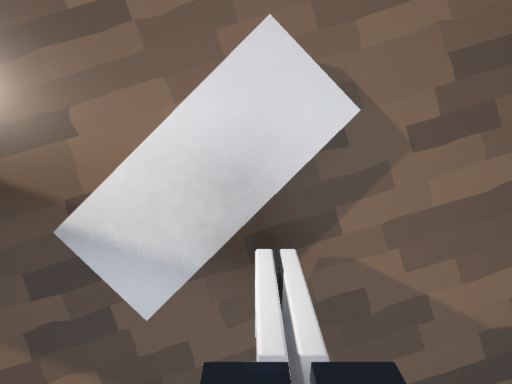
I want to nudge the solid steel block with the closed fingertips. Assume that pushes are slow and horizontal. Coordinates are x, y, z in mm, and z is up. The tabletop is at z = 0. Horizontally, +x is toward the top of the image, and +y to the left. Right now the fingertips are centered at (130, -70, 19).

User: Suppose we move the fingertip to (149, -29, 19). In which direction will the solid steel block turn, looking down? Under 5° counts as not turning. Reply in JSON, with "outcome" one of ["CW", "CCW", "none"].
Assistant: {"outcome": "CW"}
